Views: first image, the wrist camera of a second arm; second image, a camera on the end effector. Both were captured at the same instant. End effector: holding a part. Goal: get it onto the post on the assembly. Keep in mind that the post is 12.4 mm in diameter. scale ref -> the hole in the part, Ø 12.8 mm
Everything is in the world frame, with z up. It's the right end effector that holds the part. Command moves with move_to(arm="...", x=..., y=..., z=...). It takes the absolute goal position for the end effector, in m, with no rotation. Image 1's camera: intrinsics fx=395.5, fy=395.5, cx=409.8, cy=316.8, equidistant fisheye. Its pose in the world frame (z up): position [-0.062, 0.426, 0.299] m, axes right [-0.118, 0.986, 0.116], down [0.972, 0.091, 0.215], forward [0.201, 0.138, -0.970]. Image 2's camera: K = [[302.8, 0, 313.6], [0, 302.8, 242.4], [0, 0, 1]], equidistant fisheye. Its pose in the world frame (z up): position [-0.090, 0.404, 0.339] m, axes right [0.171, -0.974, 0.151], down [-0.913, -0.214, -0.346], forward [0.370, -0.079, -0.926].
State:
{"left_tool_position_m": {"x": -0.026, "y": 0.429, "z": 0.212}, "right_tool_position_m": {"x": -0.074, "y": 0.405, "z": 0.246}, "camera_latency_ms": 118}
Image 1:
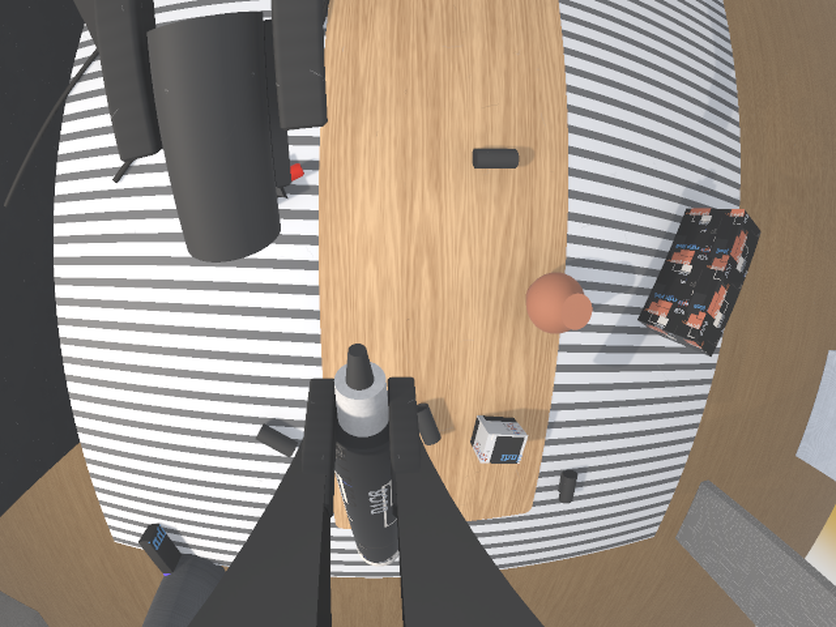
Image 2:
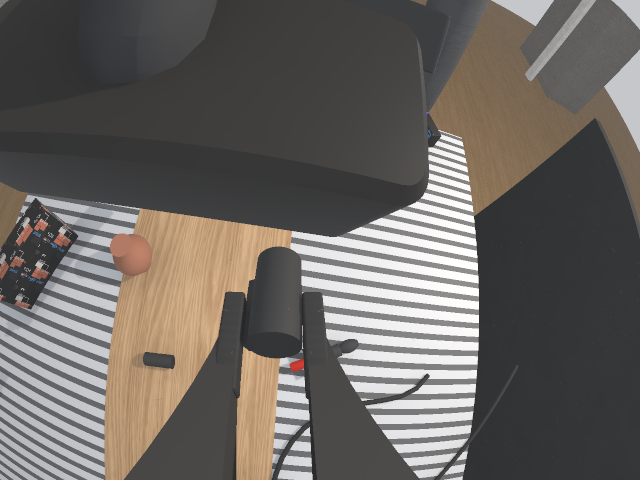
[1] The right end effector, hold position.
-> move_to(arm="right", x=-0.074, y=0.405, z=0.246)
